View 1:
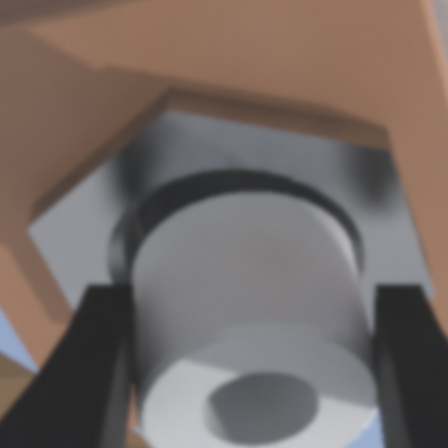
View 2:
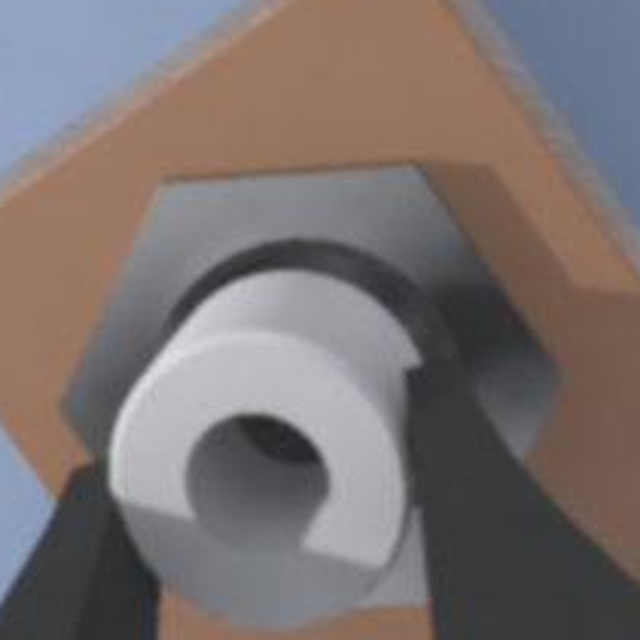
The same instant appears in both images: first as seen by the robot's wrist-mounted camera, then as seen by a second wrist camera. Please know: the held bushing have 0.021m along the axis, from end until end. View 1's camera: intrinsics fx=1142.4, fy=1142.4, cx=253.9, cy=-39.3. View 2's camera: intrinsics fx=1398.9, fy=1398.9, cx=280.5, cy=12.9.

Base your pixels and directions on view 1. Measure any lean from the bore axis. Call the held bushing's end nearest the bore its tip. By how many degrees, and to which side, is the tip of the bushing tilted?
6° to the left
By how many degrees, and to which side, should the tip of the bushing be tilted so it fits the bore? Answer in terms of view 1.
6° to the right
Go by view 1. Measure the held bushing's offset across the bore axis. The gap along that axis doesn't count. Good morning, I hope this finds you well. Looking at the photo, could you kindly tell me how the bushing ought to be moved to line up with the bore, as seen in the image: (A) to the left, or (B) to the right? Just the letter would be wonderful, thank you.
A
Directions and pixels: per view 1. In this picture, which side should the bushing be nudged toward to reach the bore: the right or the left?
It should be nudged toward the left.
